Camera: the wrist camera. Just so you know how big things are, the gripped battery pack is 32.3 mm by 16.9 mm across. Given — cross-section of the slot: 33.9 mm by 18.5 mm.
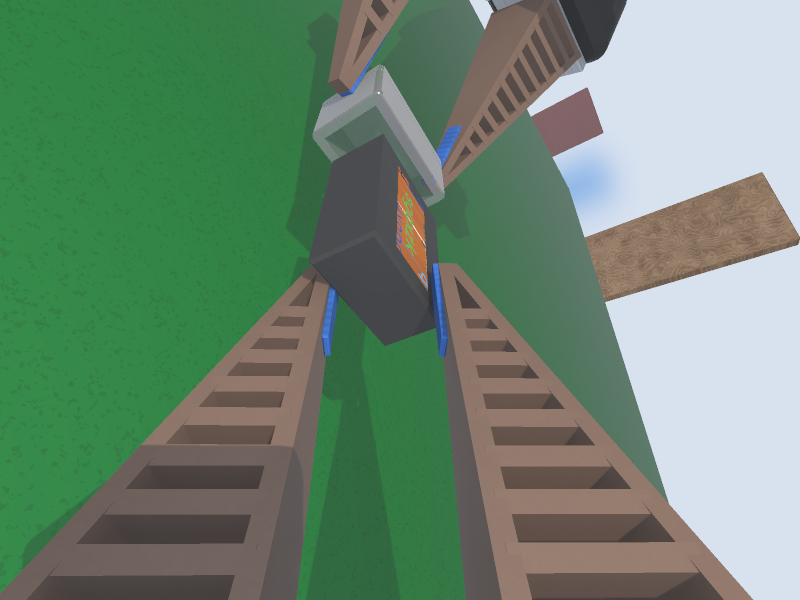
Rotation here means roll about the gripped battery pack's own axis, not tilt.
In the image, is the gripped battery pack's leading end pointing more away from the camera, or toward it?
Away
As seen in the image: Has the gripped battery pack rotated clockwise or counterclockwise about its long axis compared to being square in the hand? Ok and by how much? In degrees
Counterclockwise, 31°
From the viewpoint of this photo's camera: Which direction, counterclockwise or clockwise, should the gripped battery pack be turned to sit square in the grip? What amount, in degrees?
Clockwise, 31°
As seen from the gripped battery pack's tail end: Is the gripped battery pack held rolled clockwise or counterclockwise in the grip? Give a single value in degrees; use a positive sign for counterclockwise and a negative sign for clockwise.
31
